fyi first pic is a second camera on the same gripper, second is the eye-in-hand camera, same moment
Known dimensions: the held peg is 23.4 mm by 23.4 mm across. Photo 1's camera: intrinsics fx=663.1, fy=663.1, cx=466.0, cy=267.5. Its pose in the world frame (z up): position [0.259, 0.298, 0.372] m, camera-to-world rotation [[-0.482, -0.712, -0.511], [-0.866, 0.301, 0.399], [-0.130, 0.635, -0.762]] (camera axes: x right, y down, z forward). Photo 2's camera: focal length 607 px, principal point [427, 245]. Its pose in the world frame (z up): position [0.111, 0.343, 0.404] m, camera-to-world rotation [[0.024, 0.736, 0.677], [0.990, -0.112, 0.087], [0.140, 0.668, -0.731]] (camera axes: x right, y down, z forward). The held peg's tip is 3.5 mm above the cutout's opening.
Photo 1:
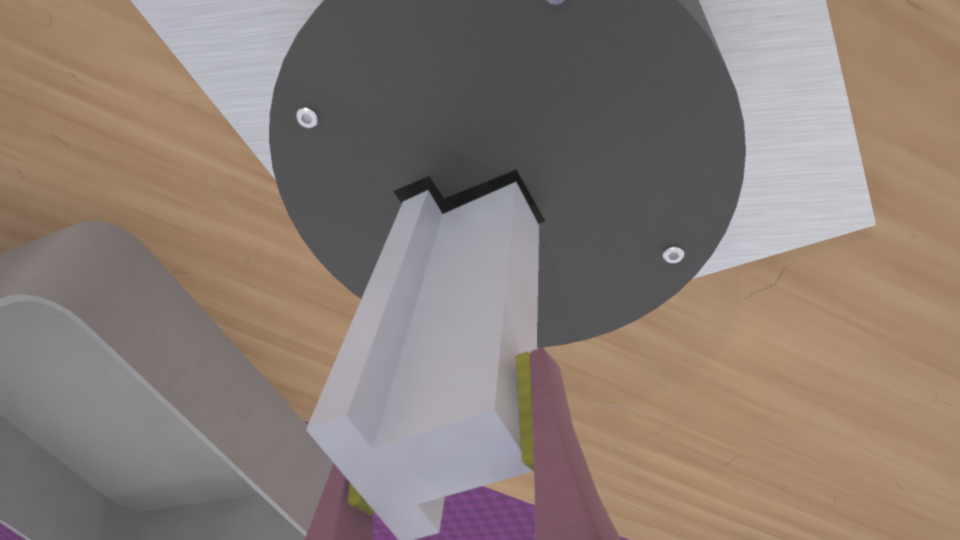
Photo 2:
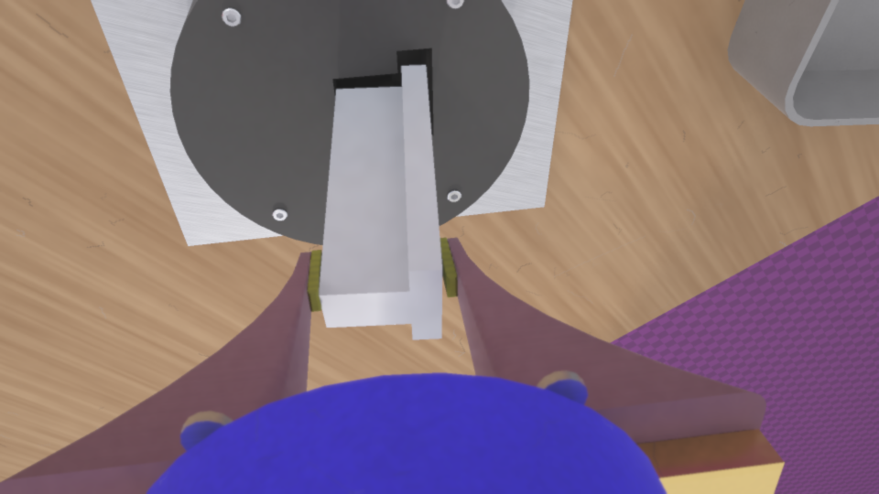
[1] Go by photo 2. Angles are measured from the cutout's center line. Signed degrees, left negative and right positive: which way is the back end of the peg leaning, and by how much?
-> -6°
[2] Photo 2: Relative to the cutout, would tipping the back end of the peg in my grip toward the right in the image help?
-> Yes
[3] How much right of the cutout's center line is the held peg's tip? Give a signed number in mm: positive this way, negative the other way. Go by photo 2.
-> -1
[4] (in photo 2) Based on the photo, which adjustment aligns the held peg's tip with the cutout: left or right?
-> right
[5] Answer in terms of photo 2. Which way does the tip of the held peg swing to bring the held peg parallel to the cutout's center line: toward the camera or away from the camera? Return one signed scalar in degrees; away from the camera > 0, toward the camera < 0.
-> 6
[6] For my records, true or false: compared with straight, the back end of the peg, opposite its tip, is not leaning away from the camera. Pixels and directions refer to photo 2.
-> False
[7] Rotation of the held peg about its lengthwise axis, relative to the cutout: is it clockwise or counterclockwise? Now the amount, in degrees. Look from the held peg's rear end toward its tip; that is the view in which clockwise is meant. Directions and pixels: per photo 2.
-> 0°
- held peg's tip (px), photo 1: [477, 225]
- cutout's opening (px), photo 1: [476, 217]
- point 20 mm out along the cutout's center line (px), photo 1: [463, 276]
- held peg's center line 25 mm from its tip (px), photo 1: [465, 289]
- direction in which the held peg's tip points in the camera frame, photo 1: [0.10, -0.52, 0.85]
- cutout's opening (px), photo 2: [384, 98]
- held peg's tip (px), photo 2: [382, 105]
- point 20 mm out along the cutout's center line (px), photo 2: [391, 138]
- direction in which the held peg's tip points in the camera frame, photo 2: [-0.05, -0.76, 0.65]
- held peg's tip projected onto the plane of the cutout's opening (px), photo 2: [381, 98]
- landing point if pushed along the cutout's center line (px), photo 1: [479, 216]
